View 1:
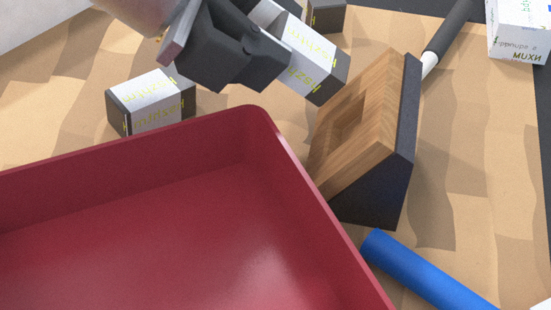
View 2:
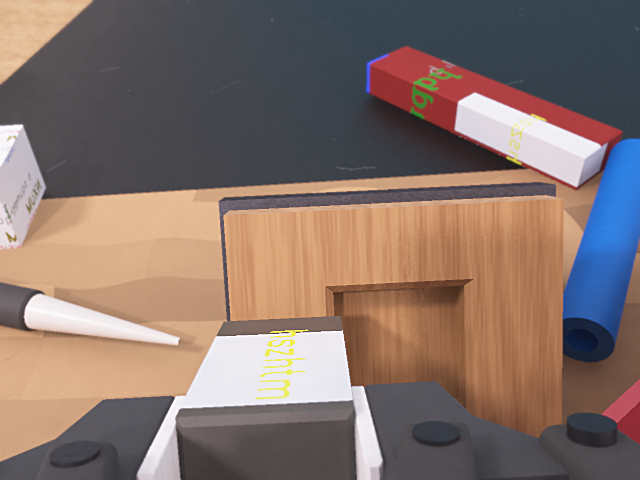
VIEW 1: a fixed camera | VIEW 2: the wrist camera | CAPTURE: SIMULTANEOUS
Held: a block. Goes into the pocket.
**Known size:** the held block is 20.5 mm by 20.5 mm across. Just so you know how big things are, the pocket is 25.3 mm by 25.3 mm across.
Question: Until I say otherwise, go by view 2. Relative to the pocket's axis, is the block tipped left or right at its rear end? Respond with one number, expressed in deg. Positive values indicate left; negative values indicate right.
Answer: +1

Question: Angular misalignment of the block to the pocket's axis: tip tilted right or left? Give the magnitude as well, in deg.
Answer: right, 1 deg

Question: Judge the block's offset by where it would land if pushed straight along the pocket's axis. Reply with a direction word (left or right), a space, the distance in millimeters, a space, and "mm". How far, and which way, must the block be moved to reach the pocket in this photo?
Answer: right 21.8 mm

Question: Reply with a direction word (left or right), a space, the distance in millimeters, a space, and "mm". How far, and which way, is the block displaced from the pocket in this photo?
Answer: left 21.8 mm
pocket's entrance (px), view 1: (343,124)
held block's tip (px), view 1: (336,83)
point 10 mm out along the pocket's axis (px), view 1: (327,113)
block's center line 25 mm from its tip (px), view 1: (294,54)
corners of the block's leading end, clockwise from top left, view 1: (327,81), (350,59), (345,84), (321,106)
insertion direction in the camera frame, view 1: [0.80, 0.51, 0.32]
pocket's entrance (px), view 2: (401,354)
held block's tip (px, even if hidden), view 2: (285,372)
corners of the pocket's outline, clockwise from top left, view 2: (333,294), (466,287), (467,413), (339,420)
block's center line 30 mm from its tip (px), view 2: (275,453)
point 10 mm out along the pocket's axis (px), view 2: (410,372)
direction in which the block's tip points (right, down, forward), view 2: [-0.01, -0.15, 0.99]
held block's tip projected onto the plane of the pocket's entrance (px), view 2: (287,356)
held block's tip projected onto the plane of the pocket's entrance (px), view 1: (350,92)

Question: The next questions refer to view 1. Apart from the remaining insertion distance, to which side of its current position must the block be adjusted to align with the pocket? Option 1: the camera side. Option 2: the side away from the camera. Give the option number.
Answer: 1

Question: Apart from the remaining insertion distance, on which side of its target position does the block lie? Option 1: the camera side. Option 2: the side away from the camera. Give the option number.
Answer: 2
